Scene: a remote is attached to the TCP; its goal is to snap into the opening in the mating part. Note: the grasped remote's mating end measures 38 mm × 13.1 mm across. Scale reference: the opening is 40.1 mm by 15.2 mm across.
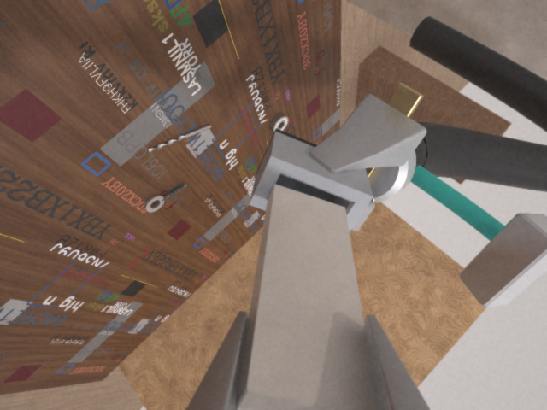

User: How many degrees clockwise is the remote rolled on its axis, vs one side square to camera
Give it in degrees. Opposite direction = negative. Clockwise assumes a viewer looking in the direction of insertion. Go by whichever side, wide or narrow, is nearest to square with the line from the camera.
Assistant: +22
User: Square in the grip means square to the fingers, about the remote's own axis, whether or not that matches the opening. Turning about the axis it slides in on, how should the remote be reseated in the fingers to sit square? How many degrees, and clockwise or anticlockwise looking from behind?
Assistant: 21 degrees anticlockwise
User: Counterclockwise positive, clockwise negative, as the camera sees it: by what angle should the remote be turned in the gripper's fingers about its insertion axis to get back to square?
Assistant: 21°
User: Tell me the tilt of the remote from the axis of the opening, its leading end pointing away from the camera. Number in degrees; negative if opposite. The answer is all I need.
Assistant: 0
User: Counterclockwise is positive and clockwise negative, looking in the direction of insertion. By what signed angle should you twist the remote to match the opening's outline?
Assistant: -3°
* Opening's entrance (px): [309, 200]
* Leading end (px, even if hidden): [305, 205]
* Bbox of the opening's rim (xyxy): [268, 175, 351, 224]
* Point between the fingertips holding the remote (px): [305, 328]
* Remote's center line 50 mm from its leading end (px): [305, 275]
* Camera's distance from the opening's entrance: 18.7 cm
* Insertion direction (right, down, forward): [0.07, -0.56, 0.83]
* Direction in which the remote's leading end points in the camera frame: [0.07, -0.56, 0.83]
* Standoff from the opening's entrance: 3.0 mm
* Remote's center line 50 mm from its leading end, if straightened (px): [305, 275]
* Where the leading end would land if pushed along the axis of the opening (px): [305, 201]
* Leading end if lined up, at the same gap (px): [310, 204]
